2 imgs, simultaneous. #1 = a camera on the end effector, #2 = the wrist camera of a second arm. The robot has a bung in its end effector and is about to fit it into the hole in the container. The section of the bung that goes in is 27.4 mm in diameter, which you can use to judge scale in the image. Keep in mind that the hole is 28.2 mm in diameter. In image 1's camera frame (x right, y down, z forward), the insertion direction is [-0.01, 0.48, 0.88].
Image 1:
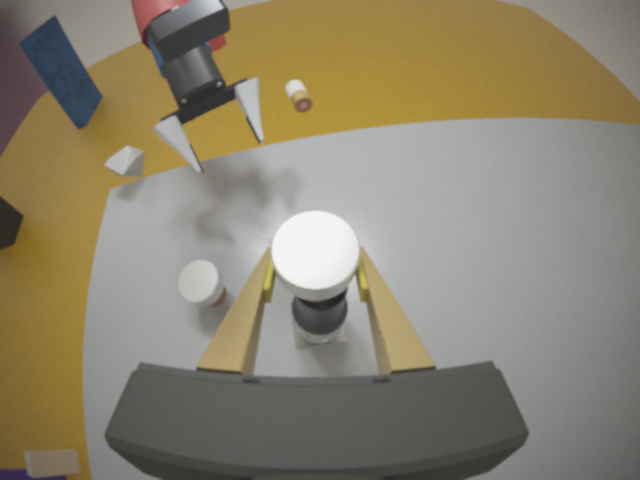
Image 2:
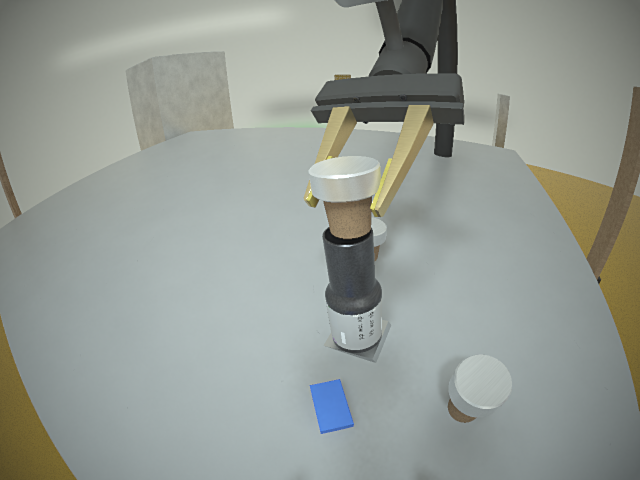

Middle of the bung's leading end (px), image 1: (315, 280)
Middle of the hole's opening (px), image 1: (320, 283)
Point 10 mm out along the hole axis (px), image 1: (321, 277)
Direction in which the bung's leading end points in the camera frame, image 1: [-0.01, 0.48, 0.88]
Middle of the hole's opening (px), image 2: (347, 232)
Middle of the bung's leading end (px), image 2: (350, 227)
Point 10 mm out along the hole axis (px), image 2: (345, 217)
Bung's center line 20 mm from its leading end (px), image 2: (347, 196)
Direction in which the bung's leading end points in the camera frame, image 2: [0.14, 0.86, 0.50]
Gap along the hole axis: 3.9 mm
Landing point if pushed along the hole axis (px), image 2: (351, 233)
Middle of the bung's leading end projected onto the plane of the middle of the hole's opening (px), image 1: (315, 282)

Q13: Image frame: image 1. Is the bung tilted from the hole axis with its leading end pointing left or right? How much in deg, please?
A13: 0 degrees

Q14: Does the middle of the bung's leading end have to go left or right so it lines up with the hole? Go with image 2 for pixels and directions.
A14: Left

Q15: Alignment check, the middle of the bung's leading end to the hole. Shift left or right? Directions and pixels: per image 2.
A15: Left
